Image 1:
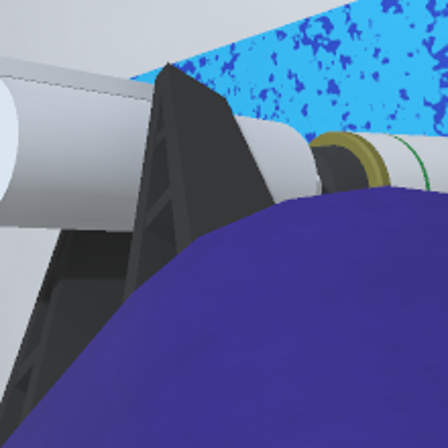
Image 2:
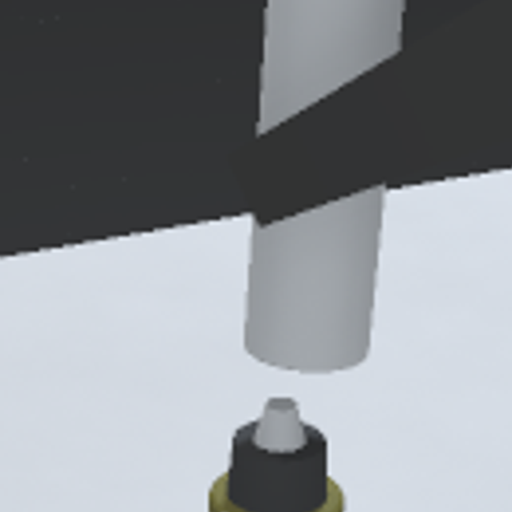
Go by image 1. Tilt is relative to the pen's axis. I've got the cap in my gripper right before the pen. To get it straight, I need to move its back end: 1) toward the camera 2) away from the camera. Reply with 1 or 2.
2
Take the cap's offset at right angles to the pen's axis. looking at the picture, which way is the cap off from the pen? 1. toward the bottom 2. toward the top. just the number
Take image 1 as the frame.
2
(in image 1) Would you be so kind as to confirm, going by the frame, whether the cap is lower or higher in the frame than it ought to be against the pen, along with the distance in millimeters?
Higher, 2 mm
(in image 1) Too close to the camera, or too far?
Too close.
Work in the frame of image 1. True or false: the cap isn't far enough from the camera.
True
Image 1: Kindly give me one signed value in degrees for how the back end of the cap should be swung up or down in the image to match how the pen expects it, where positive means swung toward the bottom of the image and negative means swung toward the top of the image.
+3°
